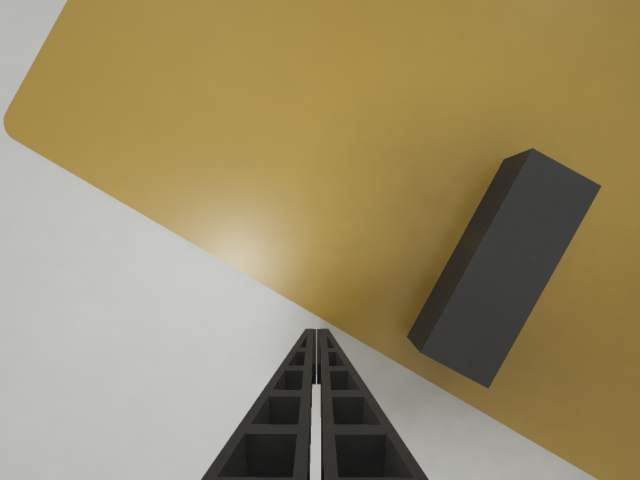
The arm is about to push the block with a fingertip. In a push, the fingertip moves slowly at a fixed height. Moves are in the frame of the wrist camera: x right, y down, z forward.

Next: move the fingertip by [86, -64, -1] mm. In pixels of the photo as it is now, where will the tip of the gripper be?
[533, 177]

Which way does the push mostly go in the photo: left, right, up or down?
right

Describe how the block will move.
It slides, and turns clockwise by about 15° (seen from above).
